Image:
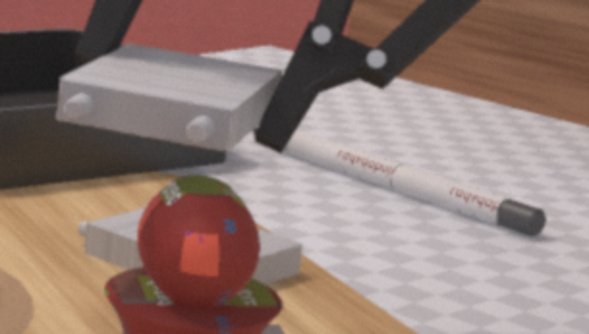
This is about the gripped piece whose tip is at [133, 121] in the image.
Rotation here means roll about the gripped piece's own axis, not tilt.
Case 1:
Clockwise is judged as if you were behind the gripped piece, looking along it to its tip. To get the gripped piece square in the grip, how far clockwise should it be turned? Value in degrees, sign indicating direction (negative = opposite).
-15
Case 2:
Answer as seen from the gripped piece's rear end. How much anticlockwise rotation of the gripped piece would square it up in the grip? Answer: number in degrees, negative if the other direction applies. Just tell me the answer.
15
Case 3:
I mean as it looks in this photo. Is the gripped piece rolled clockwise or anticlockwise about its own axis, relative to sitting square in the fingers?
anticlockwise
